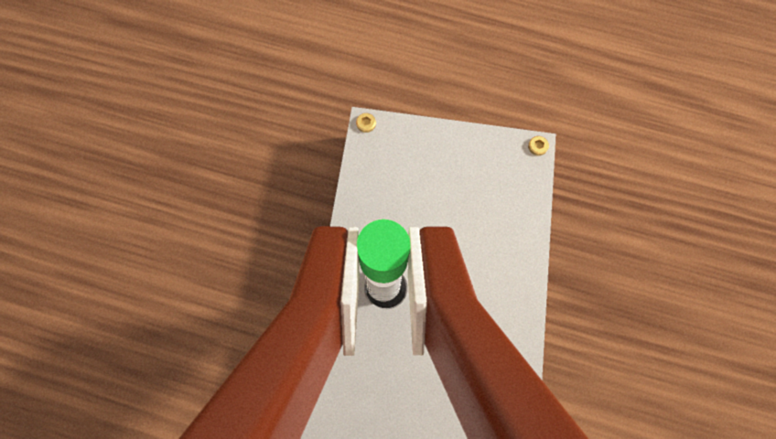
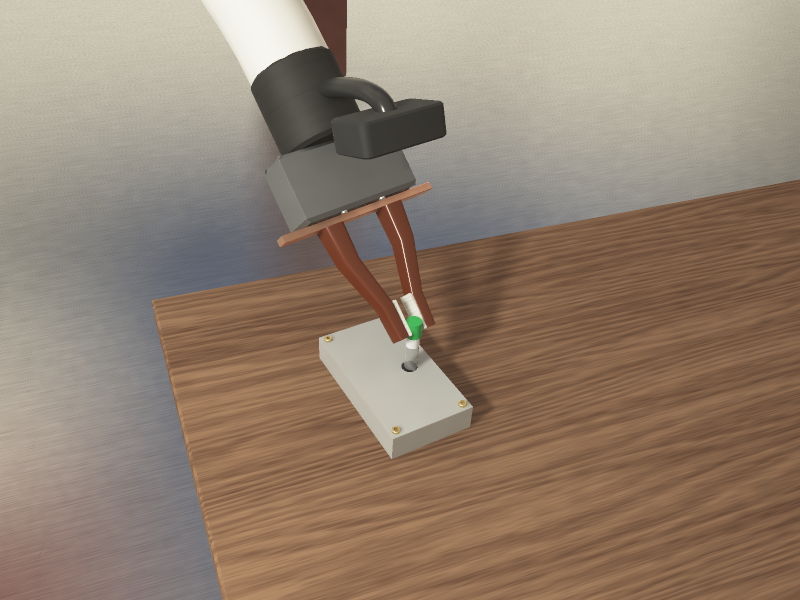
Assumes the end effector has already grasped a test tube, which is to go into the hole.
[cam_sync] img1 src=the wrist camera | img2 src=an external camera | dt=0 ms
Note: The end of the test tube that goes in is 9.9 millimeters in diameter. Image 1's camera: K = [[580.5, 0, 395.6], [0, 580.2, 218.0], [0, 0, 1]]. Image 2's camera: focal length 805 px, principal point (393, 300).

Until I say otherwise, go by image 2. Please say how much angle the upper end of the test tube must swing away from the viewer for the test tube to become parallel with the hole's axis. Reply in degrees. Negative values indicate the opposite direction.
-0.3
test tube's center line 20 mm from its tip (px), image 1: (383, 270)
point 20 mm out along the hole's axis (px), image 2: (411, 346)
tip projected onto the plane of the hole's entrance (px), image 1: (383, 285)
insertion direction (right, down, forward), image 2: [-0.05, 0.78, 0.62]
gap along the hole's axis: 0.2 mm
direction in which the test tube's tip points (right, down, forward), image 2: [-0.04, 0.78, 0.62]
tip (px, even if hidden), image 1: (383, 285)
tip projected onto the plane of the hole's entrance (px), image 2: (410, 366)
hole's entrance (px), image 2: (409, 366)
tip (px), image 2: (410, 366)
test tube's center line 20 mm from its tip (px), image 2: (412, 346)
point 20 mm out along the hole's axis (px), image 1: (386, 272)
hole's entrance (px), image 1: (385, 287)
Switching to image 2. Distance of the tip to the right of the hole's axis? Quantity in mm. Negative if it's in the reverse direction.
+1.0
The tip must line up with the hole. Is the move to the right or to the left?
left
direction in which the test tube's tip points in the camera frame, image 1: [-0.02, 0.31, 0.95]
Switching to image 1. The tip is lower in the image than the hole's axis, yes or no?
no
